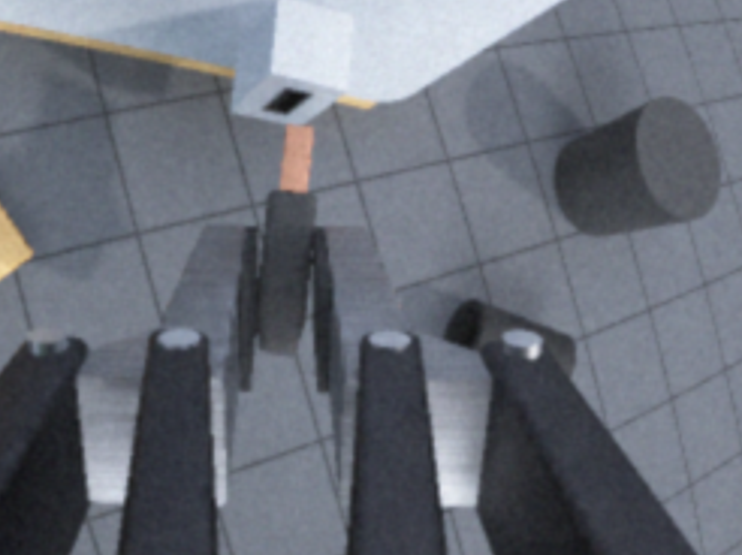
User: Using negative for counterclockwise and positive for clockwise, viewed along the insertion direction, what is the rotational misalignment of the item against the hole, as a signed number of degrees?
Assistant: -22°
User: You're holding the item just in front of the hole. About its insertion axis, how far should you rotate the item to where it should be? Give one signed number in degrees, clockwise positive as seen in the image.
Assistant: +22°
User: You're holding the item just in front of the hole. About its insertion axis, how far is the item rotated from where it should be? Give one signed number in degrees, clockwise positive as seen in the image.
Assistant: -22°
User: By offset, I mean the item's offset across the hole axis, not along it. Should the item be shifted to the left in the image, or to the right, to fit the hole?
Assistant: It should be shifted to the left.
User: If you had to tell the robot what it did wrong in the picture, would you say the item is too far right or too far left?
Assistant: I'd say it's too far right.
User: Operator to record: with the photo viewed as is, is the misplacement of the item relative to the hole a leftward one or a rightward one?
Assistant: Rightward
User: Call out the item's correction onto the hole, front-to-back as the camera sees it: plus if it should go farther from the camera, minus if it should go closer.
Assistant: +3.9 mm
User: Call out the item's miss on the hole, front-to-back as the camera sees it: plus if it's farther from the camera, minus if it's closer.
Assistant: -3.9 mm
